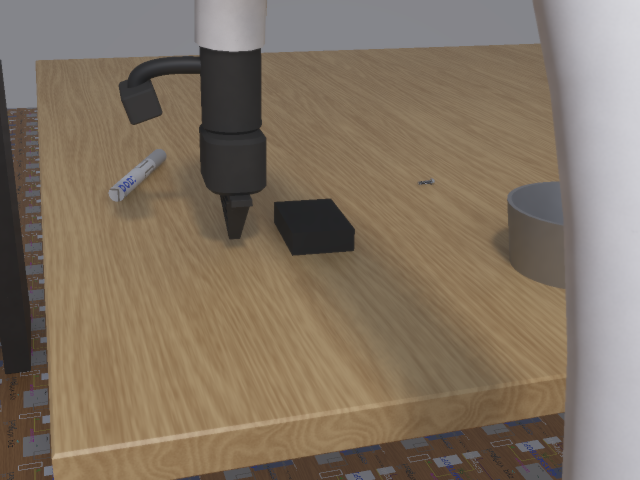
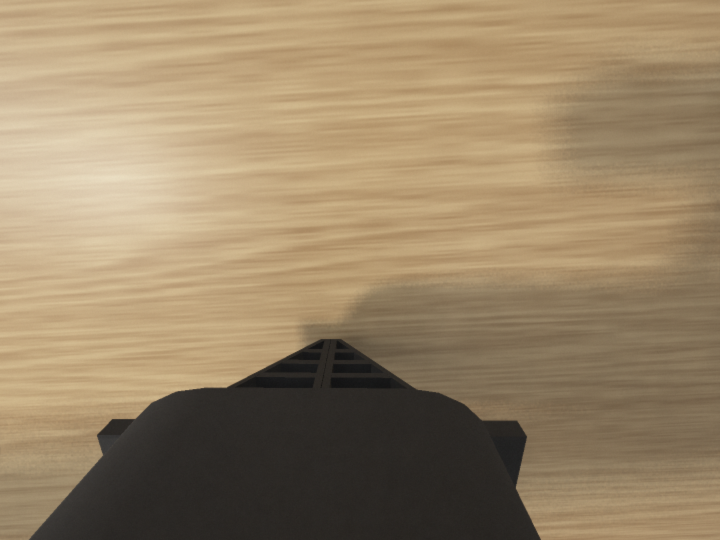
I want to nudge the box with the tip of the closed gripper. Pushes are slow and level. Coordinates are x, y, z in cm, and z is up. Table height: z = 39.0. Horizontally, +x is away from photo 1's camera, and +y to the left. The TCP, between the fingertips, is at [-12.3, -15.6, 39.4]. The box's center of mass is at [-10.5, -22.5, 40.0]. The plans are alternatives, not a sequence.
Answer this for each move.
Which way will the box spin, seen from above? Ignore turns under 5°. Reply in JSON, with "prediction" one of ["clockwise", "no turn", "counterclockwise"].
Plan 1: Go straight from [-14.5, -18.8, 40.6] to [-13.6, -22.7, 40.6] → {"prediction": "counterclockwise"}
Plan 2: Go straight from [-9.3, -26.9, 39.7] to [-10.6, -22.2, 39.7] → {"prediction": "no turn"}
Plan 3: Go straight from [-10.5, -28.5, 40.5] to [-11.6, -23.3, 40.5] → {"prediction": "clockwise"}
